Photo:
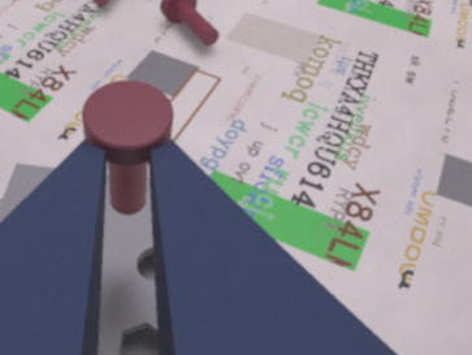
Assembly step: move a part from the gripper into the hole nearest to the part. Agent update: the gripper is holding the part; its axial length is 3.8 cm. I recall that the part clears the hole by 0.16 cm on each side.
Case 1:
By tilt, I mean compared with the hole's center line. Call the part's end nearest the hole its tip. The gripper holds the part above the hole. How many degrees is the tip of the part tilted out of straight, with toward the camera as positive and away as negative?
-3°
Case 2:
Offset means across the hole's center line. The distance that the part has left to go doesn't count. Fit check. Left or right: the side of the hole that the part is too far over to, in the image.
Left
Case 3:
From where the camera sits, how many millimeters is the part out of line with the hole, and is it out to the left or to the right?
6.8 mm, to the left
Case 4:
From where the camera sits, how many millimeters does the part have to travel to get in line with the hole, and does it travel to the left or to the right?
6.8 mm, to the right
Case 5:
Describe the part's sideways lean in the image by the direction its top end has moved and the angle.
Right, 4°
